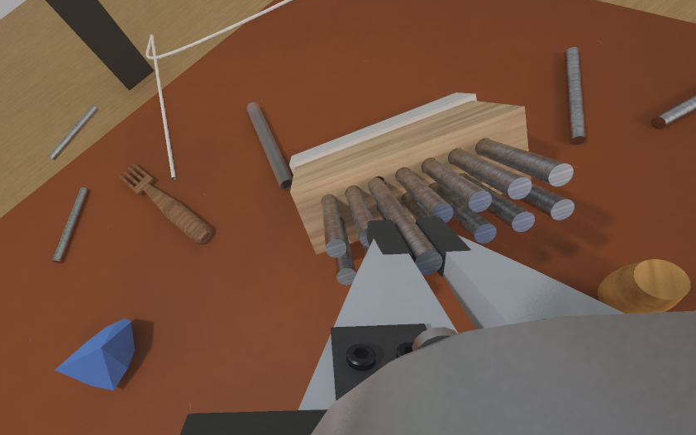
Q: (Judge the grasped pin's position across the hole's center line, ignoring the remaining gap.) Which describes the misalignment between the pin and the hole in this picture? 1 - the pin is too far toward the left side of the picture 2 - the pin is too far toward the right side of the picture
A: 1
